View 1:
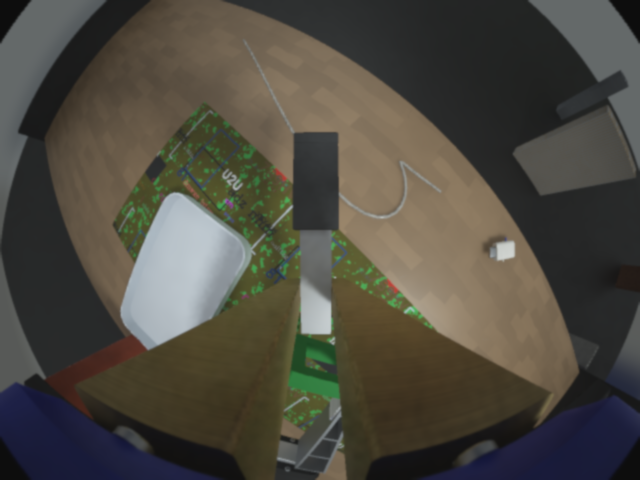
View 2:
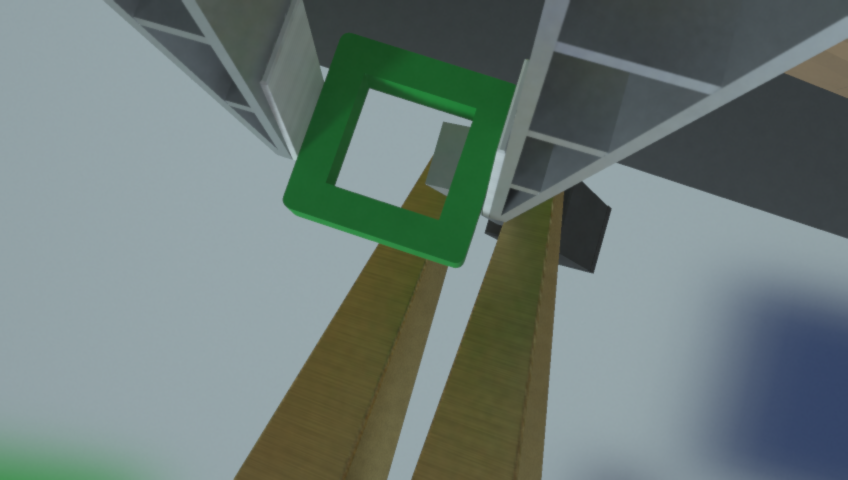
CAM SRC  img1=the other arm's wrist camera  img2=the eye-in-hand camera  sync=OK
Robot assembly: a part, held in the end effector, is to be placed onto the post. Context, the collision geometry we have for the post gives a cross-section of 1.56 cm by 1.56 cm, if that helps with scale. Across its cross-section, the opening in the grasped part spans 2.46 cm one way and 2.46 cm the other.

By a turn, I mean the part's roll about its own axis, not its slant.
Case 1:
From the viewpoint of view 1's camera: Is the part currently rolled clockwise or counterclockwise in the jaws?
Counterclockwise
